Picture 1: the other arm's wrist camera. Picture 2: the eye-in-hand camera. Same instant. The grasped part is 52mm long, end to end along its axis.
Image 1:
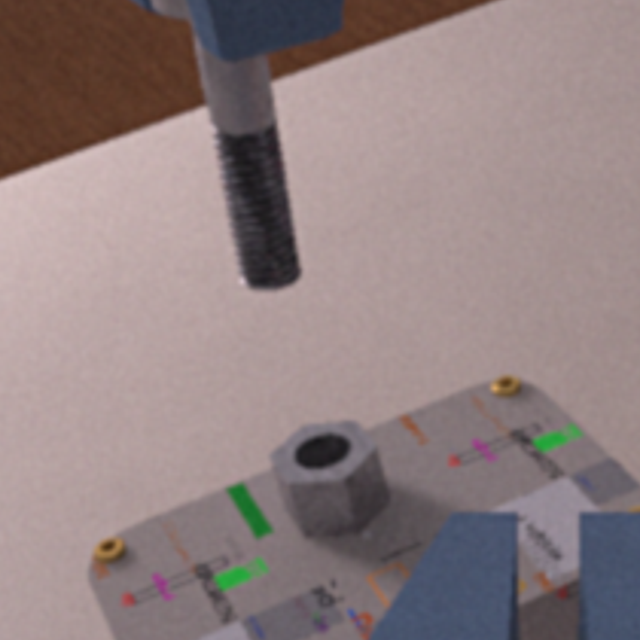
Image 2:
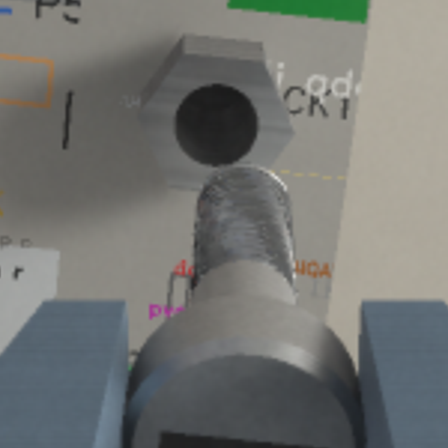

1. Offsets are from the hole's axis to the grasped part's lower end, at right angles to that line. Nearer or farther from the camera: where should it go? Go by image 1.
nearer
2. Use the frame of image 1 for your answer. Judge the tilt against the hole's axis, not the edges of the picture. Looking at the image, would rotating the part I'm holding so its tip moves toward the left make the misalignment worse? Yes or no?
Yes
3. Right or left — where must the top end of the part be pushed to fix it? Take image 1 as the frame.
It must be pushed to the left.
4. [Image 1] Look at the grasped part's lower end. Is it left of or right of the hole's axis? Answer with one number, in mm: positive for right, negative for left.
-0.2
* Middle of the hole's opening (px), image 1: (322, 451)
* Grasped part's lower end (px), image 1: (271, 277)
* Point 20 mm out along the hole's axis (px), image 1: (294, 355)
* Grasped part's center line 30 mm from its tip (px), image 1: (238, 93)
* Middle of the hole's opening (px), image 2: (216, 125)
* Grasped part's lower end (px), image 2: (243, 205)
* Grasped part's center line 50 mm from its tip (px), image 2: (243, 438)
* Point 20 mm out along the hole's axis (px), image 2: (219, 167)
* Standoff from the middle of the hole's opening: 33.4 mm
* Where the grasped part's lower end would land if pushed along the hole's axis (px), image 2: (235, 130)
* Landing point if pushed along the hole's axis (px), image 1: (319, 444)
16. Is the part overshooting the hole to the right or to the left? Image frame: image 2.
right
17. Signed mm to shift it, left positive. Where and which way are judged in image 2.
2.3 mm
